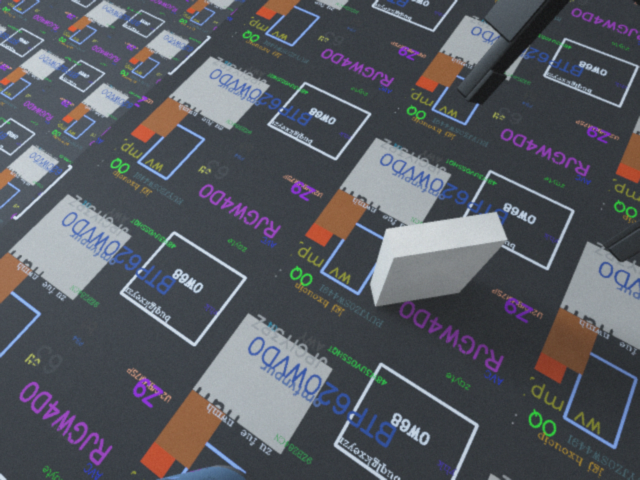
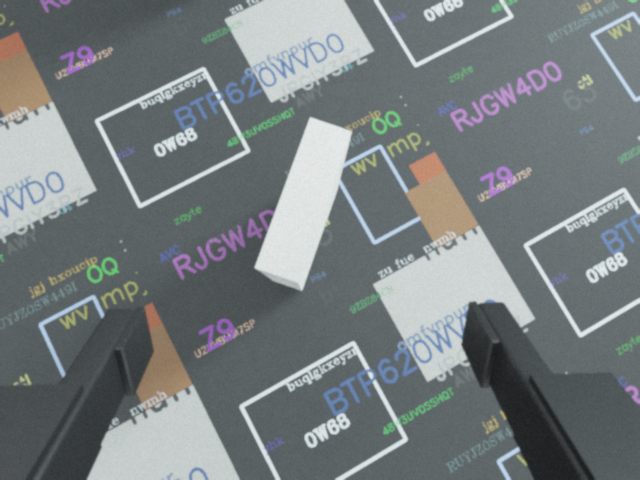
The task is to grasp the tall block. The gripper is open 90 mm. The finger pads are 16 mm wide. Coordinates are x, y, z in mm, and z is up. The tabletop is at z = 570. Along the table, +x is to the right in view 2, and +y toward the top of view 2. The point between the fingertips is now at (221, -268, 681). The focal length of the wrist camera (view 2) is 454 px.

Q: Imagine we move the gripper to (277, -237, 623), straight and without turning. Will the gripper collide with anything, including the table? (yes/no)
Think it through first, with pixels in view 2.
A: Path of the gripper's tip: (308, 326) to (440, 246)
Height above the table: 111 mm to 53 mm
After 43 mm, a finger hits the tall block at (258, 268).
Answer: yes
